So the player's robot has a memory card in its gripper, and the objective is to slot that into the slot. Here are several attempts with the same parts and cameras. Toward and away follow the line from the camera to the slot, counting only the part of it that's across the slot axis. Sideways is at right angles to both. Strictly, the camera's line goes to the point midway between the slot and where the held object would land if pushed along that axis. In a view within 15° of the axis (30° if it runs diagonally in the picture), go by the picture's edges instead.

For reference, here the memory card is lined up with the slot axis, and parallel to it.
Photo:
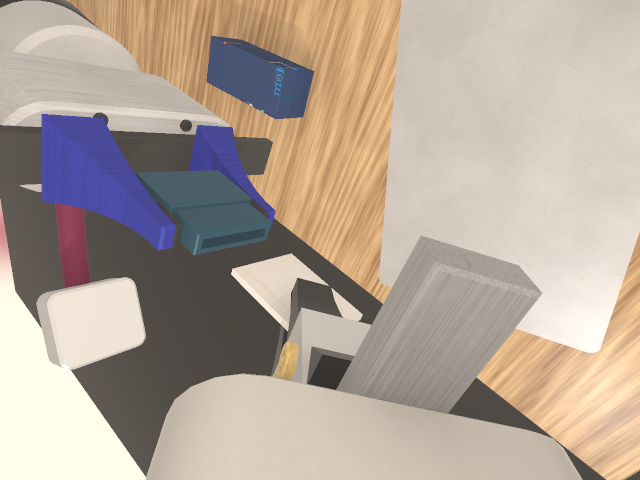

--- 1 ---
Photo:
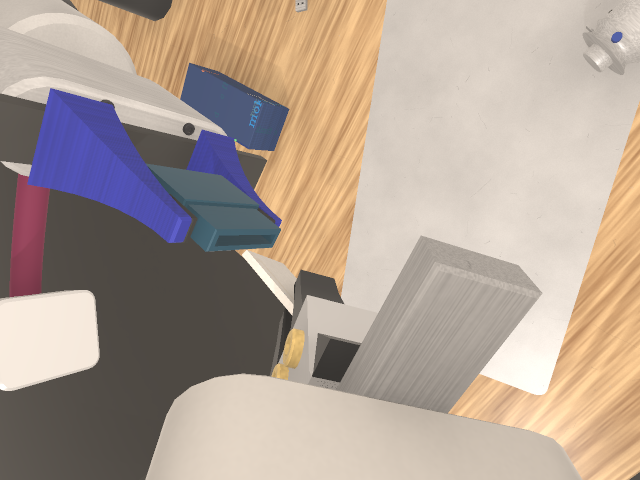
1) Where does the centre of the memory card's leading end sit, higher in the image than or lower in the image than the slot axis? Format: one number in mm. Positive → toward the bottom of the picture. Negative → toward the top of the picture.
1.2

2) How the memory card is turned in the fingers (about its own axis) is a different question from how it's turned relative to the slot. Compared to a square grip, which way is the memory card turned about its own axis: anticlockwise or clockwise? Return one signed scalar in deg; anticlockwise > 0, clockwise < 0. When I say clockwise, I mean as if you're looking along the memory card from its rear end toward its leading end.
-29

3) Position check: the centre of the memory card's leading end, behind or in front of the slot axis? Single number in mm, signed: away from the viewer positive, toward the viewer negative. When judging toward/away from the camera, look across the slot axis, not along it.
1.5

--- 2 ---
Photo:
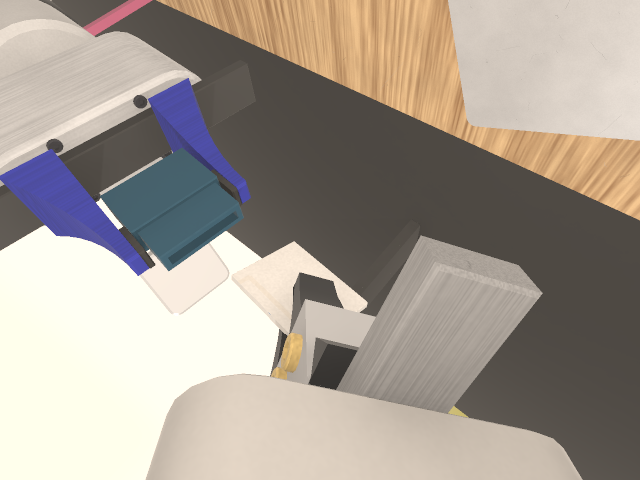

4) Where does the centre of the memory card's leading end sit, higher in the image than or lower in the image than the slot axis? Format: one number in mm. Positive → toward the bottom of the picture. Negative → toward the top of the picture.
-7.5

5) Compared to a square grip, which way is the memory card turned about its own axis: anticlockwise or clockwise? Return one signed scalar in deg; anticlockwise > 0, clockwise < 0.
18

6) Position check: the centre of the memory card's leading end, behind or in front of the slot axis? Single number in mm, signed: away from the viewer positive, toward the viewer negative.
5.0

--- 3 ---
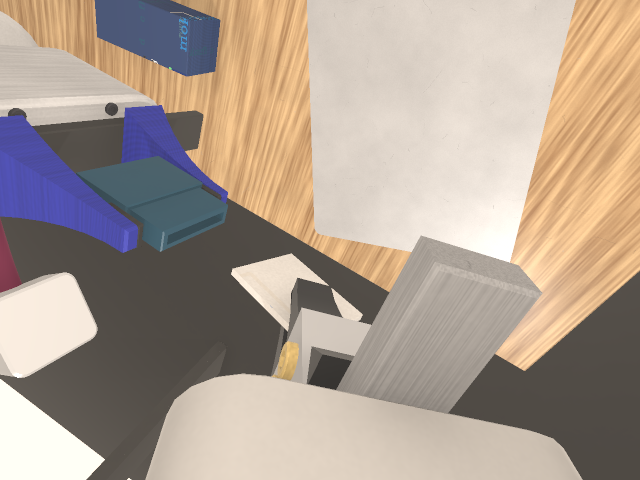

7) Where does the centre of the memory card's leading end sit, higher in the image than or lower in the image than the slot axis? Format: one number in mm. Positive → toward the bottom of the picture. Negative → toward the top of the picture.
-1.7

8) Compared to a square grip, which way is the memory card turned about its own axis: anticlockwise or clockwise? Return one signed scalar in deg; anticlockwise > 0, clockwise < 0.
0

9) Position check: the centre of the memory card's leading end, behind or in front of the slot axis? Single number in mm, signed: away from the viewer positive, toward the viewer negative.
-1.6

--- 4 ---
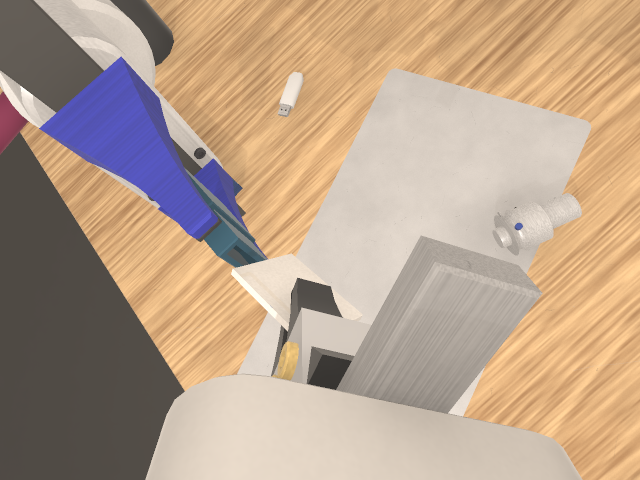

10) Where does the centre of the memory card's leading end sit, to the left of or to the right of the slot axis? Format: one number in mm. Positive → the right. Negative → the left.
3.1

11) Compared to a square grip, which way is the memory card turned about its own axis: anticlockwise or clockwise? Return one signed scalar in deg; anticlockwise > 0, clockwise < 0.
0

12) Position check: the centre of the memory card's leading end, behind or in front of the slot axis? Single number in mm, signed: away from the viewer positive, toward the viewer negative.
-0.2

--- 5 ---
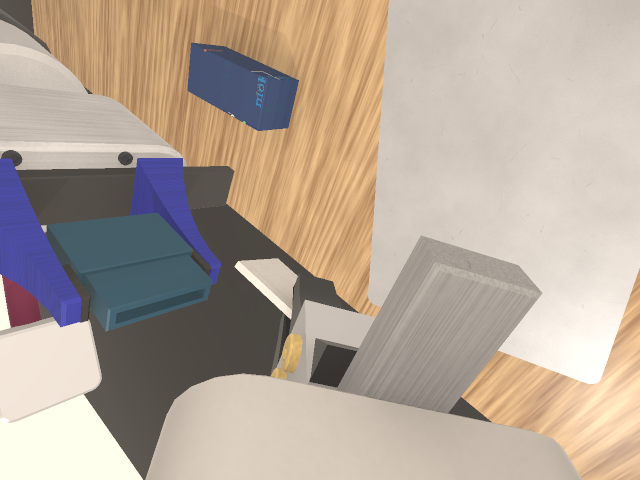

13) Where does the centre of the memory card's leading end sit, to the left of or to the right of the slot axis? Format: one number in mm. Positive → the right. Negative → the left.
26.8

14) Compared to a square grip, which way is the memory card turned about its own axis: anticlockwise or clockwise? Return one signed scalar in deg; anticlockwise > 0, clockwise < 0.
-19

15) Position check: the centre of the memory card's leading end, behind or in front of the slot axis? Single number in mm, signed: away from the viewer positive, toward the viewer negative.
8.1

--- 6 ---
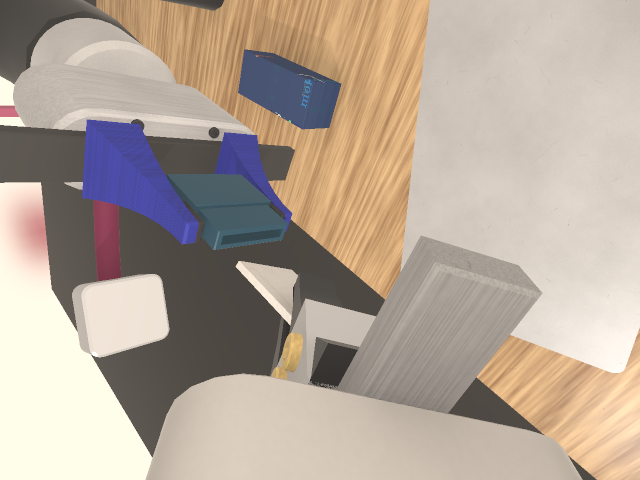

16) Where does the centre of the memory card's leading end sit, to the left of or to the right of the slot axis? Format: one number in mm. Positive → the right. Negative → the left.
-4.4

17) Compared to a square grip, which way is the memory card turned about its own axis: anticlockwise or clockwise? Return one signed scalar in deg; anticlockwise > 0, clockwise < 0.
-18

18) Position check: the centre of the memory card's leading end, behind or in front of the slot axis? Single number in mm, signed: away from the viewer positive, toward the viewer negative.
-5.4

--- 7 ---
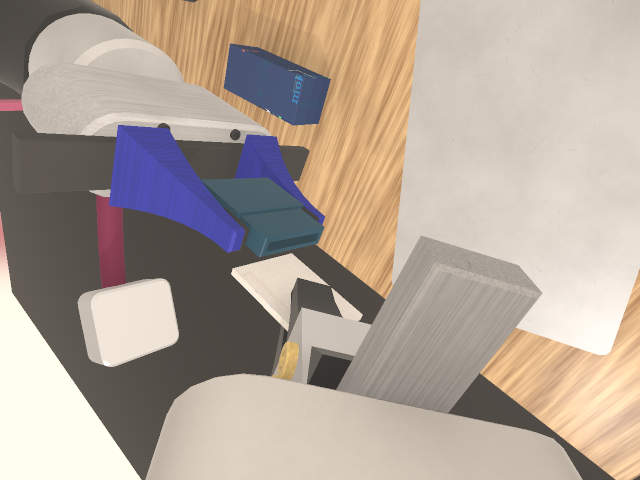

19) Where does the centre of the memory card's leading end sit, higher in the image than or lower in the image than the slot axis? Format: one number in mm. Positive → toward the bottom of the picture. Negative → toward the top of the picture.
11.9

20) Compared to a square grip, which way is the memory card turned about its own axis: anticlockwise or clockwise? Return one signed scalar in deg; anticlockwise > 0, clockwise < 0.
0

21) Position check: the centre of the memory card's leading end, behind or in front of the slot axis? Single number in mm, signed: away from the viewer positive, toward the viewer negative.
-14.6
